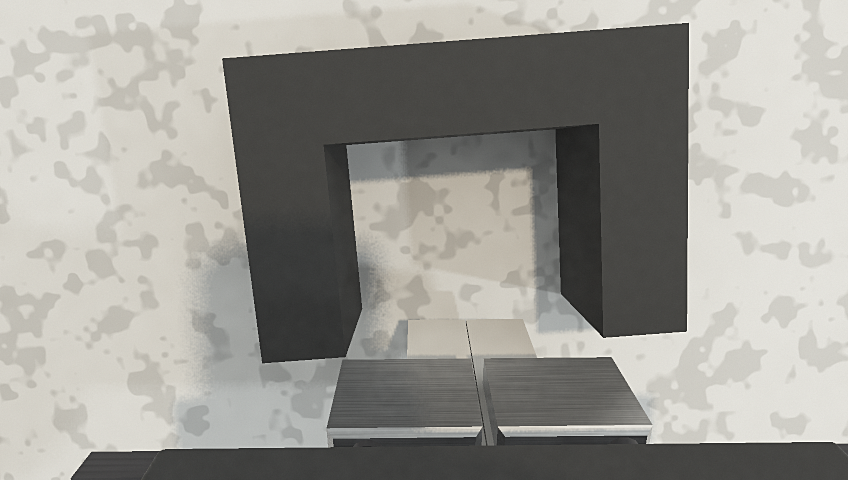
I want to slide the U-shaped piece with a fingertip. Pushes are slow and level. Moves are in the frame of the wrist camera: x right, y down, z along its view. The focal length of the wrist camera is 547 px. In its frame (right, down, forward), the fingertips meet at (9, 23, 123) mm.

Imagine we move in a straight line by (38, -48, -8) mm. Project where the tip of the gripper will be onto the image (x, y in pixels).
(645, 119)

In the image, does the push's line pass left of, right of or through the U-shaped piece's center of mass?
Right of it

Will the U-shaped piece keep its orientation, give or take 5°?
No.

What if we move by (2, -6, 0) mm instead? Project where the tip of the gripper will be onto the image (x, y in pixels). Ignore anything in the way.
(473, 315)

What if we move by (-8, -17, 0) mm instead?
(427, 265)

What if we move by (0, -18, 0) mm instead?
(464, 262)

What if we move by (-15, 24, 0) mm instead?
(398, 446)
